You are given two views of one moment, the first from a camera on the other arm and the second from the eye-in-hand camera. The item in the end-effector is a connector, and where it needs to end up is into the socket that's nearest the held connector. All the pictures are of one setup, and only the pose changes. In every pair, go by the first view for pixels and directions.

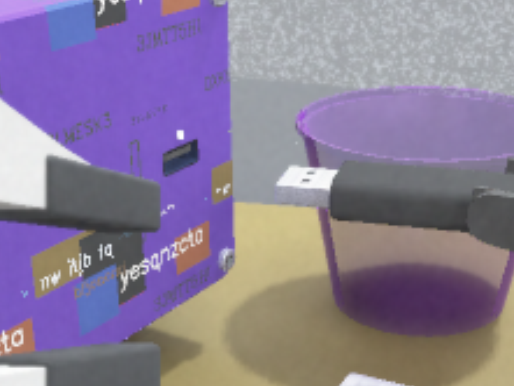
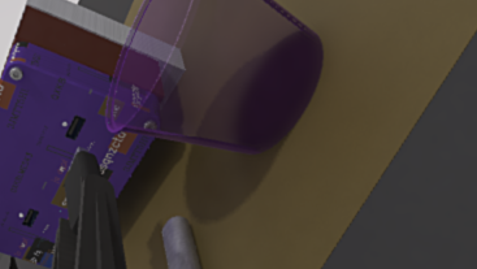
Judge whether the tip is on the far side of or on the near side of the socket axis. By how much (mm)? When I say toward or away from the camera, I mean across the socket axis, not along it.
far side, 2.2 mm
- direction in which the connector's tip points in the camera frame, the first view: [-0.96, -0.11, 0.24]

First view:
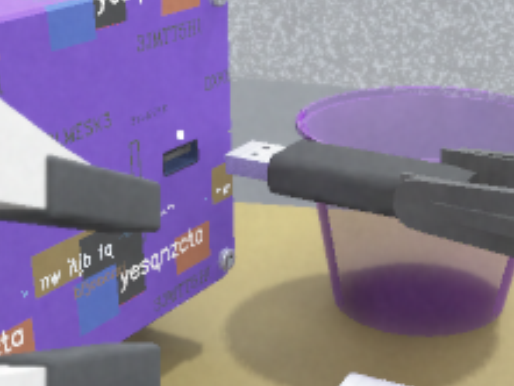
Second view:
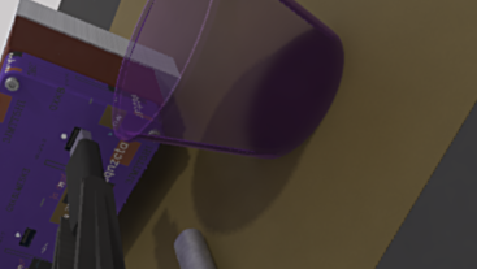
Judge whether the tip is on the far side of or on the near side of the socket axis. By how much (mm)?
far side, 5.7 mm
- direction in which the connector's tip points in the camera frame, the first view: [-0.87, -0.22, 0.44]
